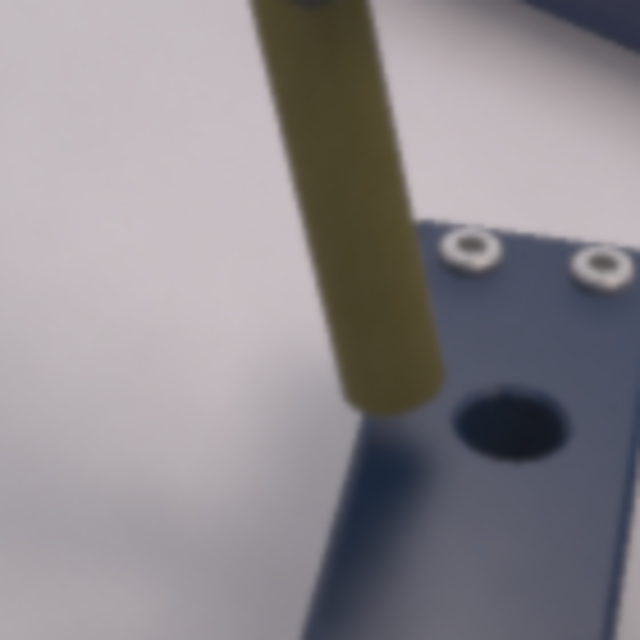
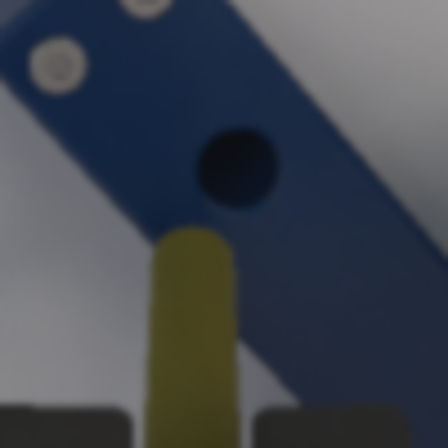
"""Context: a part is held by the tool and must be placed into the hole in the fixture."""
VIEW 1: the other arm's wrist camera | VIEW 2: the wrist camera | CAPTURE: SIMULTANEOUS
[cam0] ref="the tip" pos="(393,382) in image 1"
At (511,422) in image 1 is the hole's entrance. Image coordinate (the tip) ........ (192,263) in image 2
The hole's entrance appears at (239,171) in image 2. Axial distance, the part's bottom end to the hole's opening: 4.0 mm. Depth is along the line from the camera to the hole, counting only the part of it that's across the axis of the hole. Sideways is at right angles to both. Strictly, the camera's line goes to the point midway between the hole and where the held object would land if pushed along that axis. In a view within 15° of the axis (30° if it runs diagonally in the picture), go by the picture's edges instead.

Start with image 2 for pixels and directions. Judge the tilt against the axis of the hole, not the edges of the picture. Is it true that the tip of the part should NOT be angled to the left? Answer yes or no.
no

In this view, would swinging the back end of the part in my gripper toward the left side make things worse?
Yes
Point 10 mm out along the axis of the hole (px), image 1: (525,309)

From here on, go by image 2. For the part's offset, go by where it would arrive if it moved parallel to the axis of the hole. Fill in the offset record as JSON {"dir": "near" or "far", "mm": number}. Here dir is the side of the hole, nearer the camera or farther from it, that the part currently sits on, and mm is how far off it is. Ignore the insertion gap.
{"dir": "far", "mm": 4.3}
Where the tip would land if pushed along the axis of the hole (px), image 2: (185,248)
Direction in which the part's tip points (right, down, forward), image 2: [0.00, -0.35, 0.93]

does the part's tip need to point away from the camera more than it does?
yes

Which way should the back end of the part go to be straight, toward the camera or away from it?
Toward the camera, by 5.4°.
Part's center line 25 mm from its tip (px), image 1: (326,77)
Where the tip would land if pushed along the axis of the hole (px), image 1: (390,426)
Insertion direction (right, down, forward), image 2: [-0.15, -0.18, 0.97]
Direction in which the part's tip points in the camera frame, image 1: [0.21, 0.72, 0.66]
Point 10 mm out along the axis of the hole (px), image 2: (260,205)

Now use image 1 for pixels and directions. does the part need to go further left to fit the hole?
no

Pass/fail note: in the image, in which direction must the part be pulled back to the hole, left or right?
Right
